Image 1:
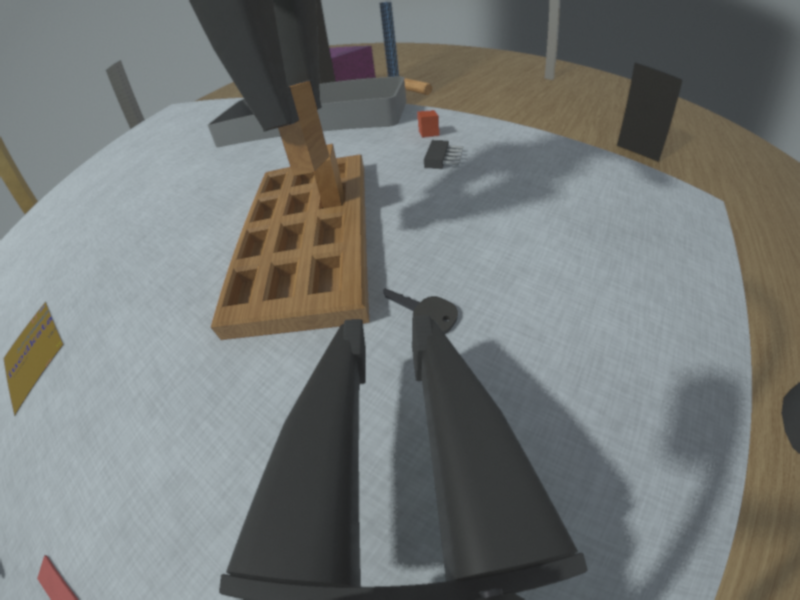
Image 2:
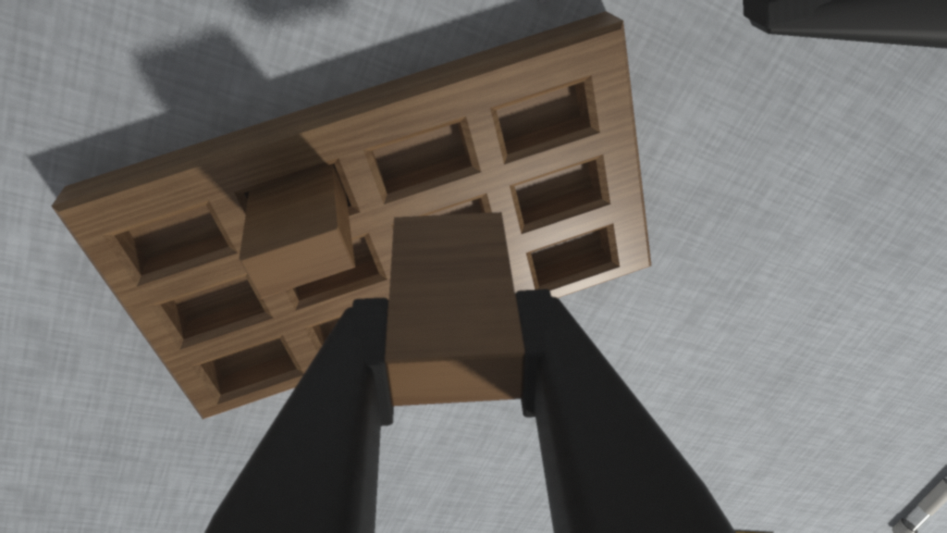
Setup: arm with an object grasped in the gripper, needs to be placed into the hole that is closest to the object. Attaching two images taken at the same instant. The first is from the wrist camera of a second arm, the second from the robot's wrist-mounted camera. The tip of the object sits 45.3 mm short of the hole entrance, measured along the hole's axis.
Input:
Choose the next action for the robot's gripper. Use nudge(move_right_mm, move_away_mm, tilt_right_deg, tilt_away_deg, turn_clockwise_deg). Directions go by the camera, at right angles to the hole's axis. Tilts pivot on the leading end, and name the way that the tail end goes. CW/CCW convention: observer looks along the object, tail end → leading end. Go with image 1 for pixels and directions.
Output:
nudge(0.0, -0.9, 2, -11, -12)
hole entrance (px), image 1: (329, 228)
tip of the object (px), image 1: (312, 166)
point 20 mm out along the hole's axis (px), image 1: (322, 202)
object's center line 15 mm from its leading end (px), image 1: (305, 141)
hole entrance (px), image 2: (423, 161)
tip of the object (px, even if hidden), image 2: (449, 235)
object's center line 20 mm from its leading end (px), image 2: (451, 288)
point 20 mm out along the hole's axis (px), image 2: (434, 189)
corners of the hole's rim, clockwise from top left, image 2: (371, 153), (461, 124), (473, 168), (387, 197)
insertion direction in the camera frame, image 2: [-0.21, -0.52, 0.83]
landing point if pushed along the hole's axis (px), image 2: (421, 162)
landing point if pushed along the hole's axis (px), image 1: (329, 227)
